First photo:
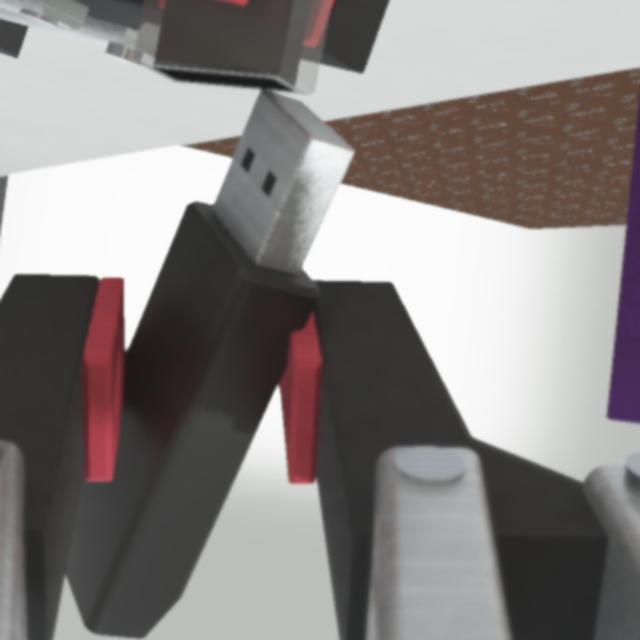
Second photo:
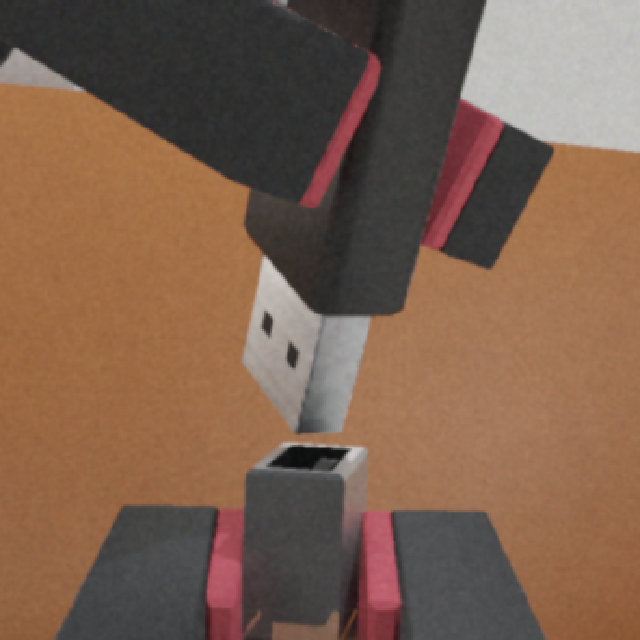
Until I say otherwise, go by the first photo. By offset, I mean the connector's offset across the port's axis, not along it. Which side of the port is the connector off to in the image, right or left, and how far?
Right, 8 mm
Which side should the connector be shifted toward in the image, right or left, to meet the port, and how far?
Left, 8 mm
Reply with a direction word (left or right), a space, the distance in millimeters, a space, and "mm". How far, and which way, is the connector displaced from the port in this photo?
right 8 mm
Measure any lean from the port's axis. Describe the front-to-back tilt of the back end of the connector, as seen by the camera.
Leaning away from the camera
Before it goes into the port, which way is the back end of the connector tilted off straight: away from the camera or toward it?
The back end is tilted 21.5° away from the camera.
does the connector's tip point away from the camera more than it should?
no
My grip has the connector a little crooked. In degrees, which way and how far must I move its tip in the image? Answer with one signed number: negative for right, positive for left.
11.9°
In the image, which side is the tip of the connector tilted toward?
Right
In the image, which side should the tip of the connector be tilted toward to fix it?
Left
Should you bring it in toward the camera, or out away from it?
Out away from it
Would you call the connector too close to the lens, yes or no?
Yes
